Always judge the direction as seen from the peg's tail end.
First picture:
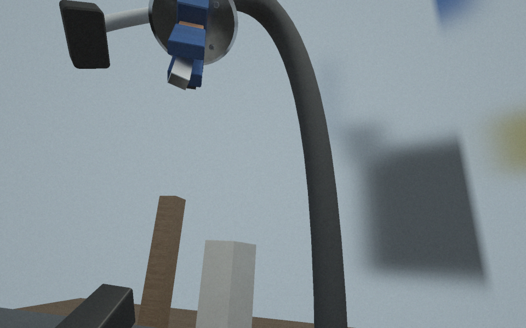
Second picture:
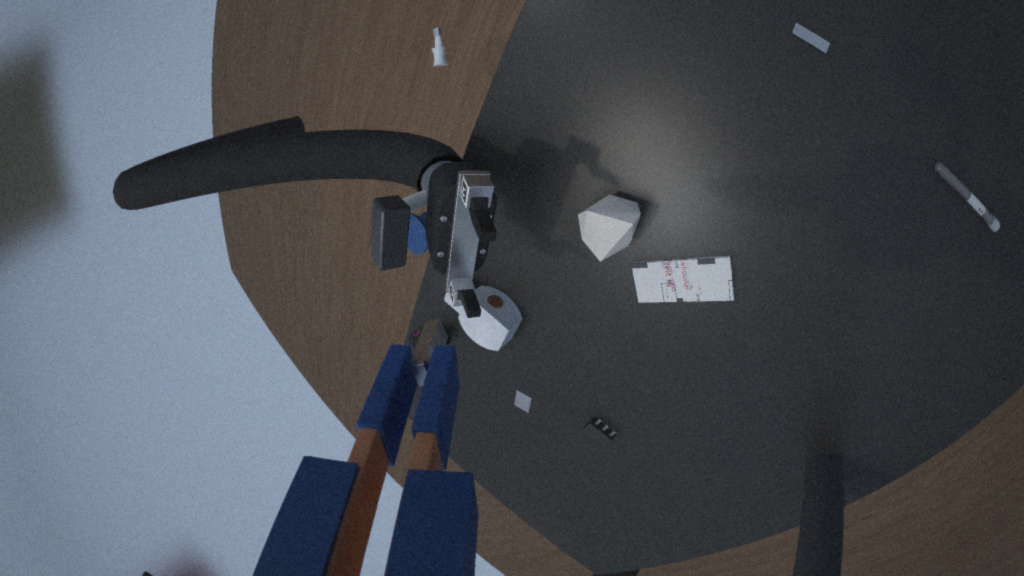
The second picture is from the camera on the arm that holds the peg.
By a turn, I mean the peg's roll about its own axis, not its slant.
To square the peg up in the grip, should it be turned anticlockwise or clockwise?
clockwise
